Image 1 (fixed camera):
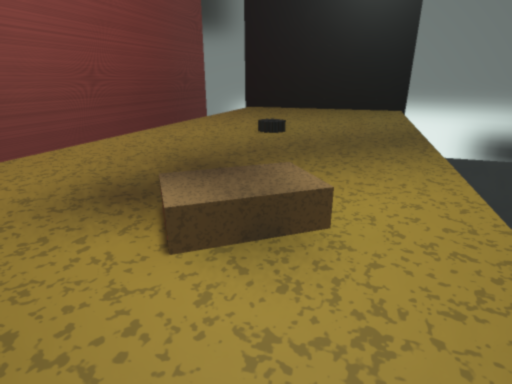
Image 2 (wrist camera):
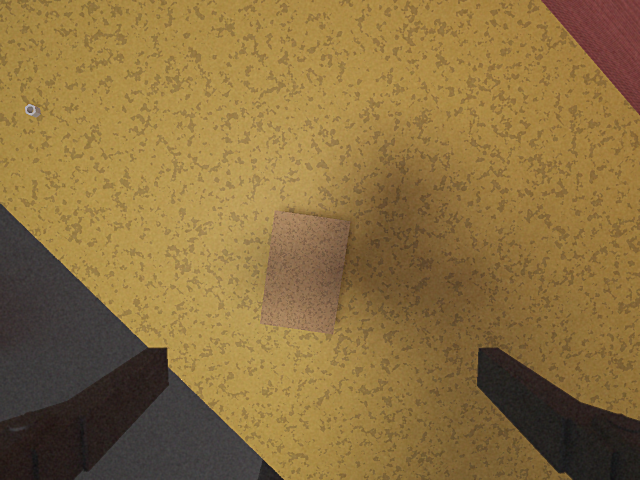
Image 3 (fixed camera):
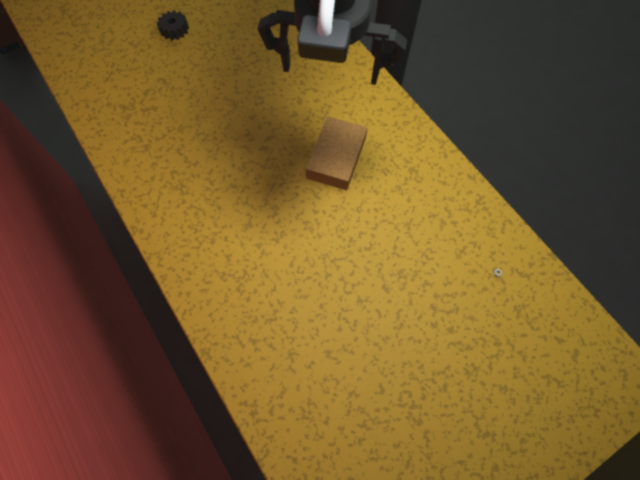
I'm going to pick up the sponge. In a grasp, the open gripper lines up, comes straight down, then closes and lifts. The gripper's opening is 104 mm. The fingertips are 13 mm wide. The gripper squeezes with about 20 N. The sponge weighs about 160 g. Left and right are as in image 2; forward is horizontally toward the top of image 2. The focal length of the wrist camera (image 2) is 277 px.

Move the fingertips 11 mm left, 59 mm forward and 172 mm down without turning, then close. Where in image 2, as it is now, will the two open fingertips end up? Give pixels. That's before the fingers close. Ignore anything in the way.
[254, 209] and [365, 209]

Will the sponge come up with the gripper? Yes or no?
No

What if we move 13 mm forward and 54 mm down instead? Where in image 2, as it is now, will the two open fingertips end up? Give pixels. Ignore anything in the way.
[224, 289] and [420, 289]

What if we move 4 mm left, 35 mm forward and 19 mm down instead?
[182, 256] and [444, 256]

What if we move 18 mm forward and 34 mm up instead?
[76, 367] and [572, 368]
